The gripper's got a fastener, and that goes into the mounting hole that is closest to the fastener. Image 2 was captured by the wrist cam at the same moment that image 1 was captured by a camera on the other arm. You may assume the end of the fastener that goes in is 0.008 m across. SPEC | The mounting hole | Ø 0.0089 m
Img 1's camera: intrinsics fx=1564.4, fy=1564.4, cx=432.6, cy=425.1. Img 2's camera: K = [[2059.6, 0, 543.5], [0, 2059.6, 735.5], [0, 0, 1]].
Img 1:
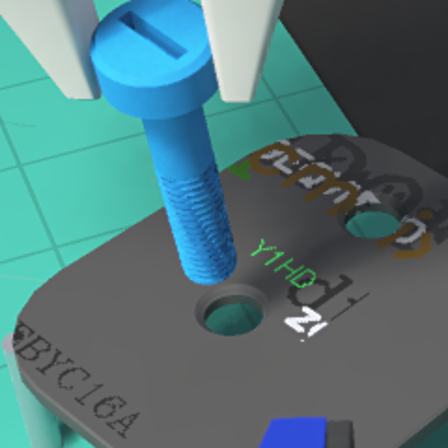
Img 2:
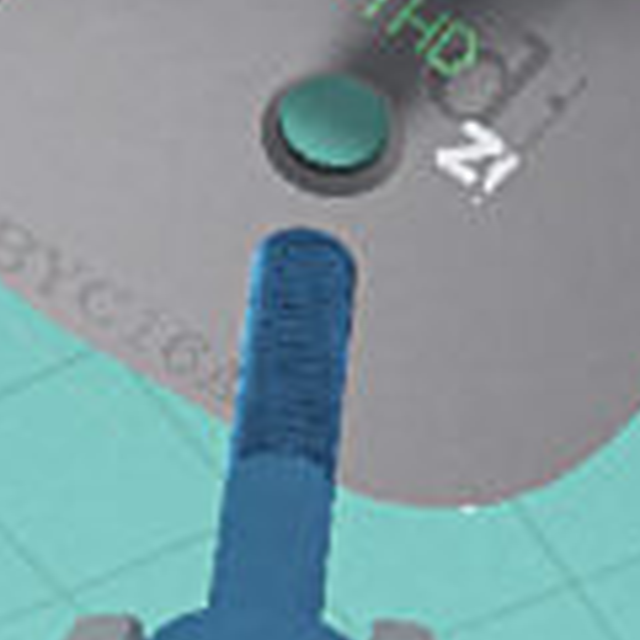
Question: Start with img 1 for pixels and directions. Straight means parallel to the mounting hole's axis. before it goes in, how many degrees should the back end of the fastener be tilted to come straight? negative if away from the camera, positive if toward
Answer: -10°
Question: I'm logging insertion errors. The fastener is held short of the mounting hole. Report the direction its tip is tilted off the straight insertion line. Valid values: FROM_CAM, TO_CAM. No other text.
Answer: FROM_CAM
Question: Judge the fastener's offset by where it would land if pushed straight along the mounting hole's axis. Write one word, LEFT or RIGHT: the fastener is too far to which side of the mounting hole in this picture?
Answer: LEFT
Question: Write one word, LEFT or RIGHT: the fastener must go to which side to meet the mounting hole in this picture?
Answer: RIGHT
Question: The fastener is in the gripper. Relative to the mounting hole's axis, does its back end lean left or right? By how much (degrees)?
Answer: 4° left
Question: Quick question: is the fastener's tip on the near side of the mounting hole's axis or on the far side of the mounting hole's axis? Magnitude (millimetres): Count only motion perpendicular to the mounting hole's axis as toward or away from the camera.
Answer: 3.0 mm to the near side
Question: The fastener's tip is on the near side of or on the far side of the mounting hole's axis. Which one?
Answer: near side
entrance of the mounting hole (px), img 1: [232, 309]
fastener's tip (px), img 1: [210, 263]
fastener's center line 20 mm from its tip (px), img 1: [186, 168]
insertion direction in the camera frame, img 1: [0.01, 0.67, 0.74]
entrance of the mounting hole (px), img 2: [332, 136]
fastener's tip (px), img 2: [305, 262]
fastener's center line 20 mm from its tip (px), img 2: [281, 468]
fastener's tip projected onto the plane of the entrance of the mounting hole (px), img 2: [317, 174]
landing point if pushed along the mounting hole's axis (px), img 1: [219, 325]
